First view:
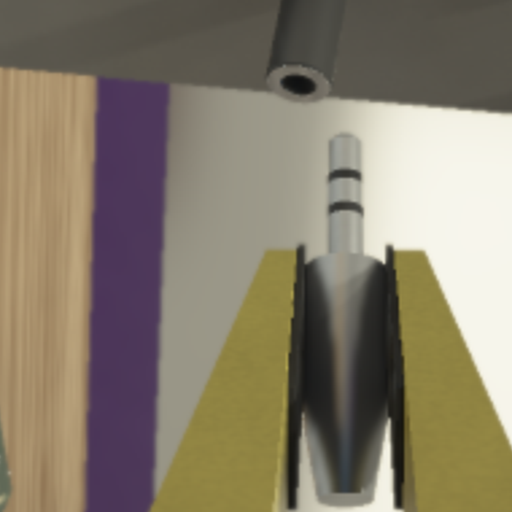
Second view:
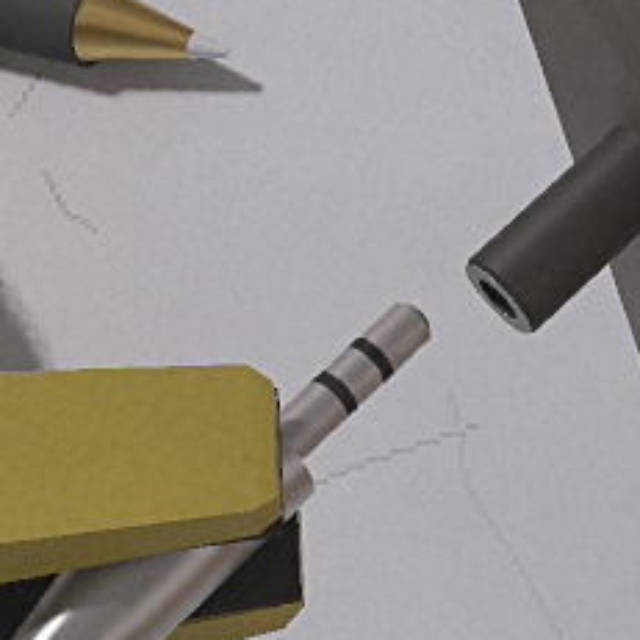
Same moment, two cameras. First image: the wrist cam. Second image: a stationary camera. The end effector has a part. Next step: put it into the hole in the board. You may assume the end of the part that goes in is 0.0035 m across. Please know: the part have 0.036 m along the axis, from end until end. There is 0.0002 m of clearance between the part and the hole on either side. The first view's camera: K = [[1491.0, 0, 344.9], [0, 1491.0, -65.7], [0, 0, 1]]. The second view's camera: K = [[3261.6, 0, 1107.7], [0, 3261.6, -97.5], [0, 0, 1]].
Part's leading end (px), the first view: x=345, y=138
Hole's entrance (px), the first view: x=298, y=84
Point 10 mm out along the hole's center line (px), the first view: x=283, y=165
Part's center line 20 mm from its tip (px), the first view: x=345, y=328
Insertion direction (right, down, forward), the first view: [0.13, -0.76, 0.64]
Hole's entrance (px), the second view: x=498, y=299
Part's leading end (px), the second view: x=417, y=316
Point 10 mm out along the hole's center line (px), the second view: x=394, y=395
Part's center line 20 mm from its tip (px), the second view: x=206, y=515
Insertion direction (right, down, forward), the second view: [0.65, -0.62, 0.43]
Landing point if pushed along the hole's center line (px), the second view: x=481, y=257
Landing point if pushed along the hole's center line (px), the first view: x=352, y=89

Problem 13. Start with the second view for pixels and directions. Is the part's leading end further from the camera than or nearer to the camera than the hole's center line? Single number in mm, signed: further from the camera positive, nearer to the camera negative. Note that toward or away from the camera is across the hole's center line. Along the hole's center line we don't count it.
-4.9

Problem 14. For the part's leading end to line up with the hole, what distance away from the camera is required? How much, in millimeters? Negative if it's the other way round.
+4.9

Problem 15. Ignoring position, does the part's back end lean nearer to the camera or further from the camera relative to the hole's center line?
Nearer

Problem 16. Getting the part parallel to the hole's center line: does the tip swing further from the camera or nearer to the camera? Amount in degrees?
9° nearer

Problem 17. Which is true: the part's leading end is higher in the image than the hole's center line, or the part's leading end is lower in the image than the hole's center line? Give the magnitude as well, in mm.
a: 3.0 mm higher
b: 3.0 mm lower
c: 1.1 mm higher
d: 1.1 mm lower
a

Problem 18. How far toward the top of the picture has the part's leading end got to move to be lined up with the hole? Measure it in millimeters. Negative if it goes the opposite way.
-3.0

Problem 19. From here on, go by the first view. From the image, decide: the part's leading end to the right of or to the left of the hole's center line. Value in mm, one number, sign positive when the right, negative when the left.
+5.7

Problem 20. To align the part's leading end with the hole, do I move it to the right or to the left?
Left
